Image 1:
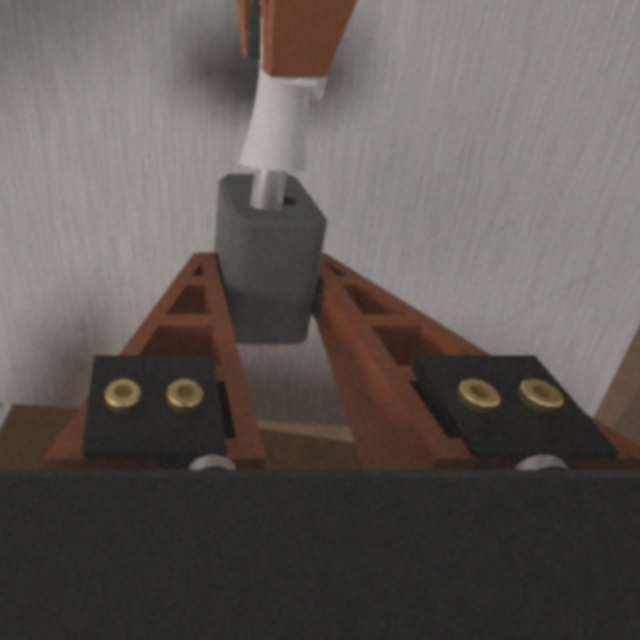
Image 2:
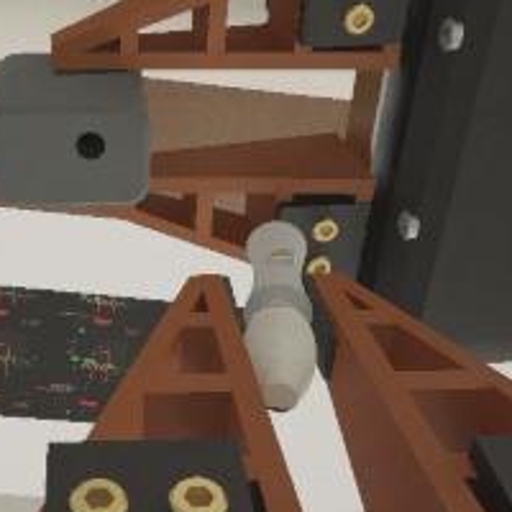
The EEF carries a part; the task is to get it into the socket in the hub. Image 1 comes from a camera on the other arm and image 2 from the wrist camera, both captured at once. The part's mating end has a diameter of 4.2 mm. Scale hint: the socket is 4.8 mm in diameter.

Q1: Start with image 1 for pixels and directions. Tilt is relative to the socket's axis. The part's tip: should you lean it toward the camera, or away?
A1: away
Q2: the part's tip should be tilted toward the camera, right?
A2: no
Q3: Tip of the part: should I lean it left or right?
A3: Right.
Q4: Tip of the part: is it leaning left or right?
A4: Left.
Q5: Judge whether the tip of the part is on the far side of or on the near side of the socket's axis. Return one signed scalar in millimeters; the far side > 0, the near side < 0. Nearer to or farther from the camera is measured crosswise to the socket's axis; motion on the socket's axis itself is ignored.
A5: -30
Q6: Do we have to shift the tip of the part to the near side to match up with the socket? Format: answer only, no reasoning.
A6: No
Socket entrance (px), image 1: (284, 200)
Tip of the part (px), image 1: (265, 207)
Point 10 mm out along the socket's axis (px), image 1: (291, 149)
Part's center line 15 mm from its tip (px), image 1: (283, 90)
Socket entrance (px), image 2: (90, 146)
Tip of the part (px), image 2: (275, 233)
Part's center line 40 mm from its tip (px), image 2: (279, 379)
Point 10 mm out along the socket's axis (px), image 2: (91, 173)
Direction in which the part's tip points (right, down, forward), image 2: [0.19, -0.46, 0.87]
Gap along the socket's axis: 11 mm
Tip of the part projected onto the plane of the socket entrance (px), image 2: (263, 201)
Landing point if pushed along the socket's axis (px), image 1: (258, 275)
